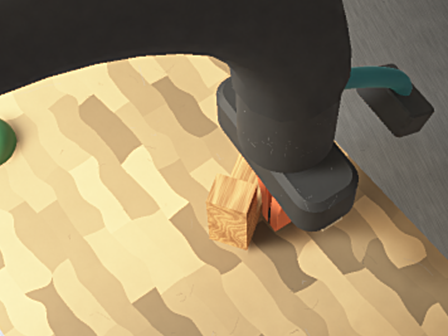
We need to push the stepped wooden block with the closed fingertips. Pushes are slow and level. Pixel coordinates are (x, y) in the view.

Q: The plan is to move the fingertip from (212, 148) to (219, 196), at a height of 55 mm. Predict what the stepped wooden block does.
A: It slides, and turns counterclockwise by about 30° (seen from above).

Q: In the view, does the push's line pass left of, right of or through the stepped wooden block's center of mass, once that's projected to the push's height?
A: Left of it

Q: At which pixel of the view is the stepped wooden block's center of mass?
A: (239, 201)

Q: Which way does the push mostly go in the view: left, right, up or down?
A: down
